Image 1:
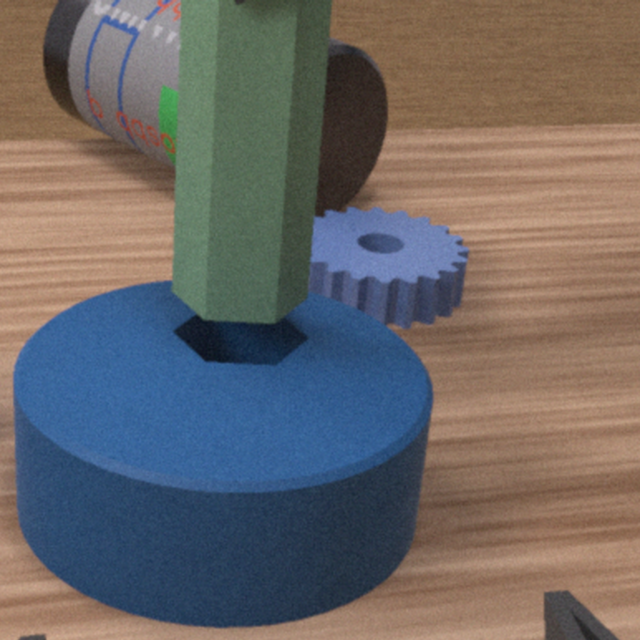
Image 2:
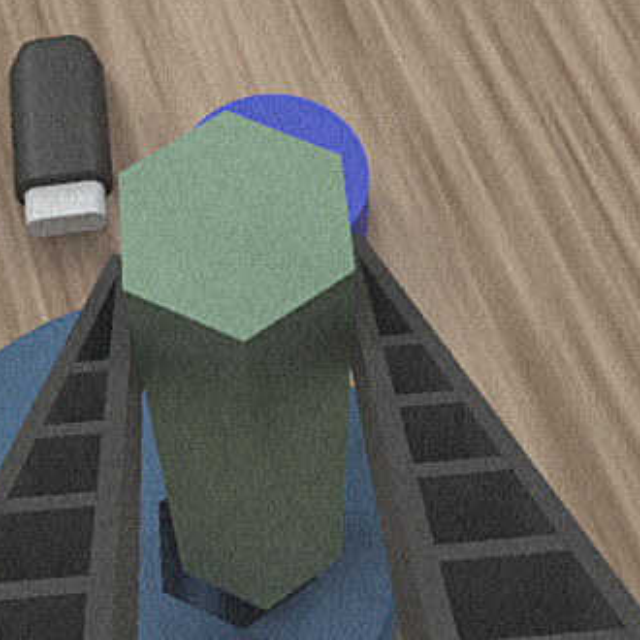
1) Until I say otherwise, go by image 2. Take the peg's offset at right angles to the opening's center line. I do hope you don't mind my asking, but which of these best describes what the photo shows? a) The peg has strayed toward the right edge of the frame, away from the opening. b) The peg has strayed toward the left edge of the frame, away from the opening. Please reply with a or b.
a
